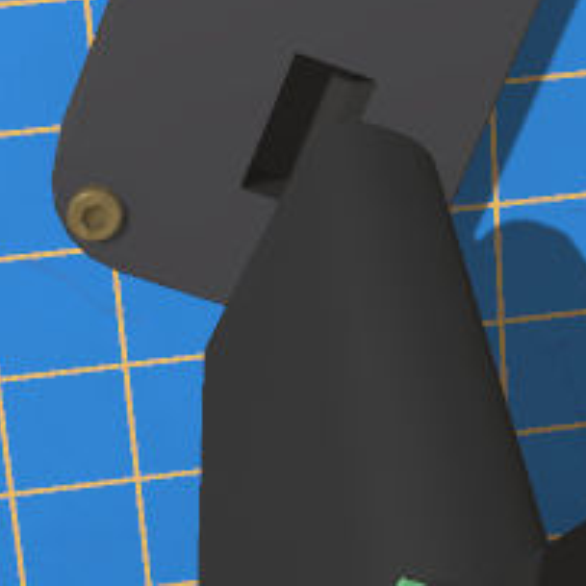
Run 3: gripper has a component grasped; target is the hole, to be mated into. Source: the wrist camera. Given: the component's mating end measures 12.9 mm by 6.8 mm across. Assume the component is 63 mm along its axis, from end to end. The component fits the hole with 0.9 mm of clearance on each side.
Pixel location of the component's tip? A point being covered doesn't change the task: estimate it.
[311, 217]
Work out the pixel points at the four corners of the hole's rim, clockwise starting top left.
[295, 51], [377, 80], [320, 215], [239, 187]
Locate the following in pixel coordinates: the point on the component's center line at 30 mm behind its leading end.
[345, 528]
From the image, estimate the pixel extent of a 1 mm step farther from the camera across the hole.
9.7
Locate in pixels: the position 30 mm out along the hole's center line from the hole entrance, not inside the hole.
[367, 295]
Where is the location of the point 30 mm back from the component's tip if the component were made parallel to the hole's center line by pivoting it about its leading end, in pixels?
[387, 457]
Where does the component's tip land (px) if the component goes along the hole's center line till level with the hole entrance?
[284, 133]
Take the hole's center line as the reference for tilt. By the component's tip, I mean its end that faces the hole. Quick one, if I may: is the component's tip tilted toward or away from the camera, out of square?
Toward
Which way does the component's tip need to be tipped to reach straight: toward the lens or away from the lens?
Away from the lens, by 7°.
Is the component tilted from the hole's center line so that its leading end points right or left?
Right
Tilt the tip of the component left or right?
Left
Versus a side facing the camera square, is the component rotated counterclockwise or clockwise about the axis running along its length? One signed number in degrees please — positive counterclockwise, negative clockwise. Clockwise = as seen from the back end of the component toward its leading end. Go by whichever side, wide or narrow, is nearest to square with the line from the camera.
-29
